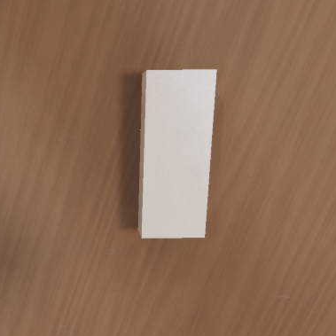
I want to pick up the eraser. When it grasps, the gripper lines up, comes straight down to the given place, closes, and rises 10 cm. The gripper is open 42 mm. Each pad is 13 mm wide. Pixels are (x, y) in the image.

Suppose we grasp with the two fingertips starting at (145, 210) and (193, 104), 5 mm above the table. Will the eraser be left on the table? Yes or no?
Yes
